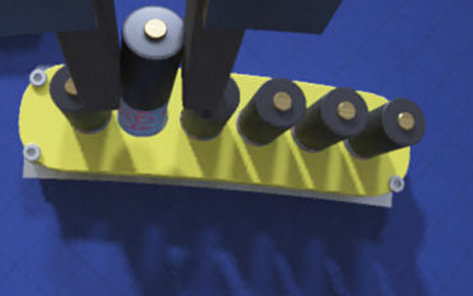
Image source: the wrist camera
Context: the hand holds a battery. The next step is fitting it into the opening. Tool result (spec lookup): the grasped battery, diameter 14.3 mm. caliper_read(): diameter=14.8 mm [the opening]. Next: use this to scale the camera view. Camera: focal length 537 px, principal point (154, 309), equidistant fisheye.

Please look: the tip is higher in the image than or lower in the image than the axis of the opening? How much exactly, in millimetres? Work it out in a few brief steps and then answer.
Tip at (140, 116), opening at (145, 115)
Gap along the axis ≈ 11.7 mm
Pushed straight in, it lands at (141, 123)
Its miss has a component of 8.3 px down in the image
Scale that way ≈ 2.98 px/mm
Offset = 8.3 / 2.98 = 2.8 mm
Answer: 2.8 mm lower
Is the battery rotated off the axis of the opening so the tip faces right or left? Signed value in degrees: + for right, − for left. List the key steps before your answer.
Tip at (140, 116)
50 mm back along its center line: (155, 31)
If it were straight, that would be at (135, 68)
The difference has a component of 19.7 px right
At about 4.72 px/mm, that's 19.7 / 4.72 = 4.2 mm
Its back end leans asin(4.2 / 50) = 5° that way, so its tip points left
Answer: -5
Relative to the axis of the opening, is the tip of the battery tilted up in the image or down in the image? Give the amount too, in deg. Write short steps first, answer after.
Tip at (140, 116)
50 mm back along its center line: (155, 31)
If it were straight, that would be at (135, 68)
The difference has a component of 39.0 px up in the image
At about 4.3 px/mm, that's 39.0 / 4.3 = 9.1 mm
Its back end leans asin(9.1 / 50) = 10° that way, so its tip points down in the image
Answer: 10° down
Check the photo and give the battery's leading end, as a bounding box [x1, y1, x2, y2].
[116, 94, 164, 137]
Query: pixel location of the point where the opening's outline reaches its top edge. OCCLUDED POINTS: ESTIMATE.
(146, 93)
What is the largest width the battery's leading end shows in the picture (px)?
47
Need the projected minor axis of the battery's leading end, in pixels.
43
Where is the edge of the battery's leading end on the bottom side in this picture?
(140, 137)
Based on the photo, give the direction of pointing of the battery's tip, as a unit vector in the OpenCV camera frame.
[-0.09, 0.03, 1.00]
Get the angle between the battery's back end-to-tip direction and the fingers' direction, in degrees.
5
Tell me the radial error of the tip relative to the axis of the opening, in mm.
3.1
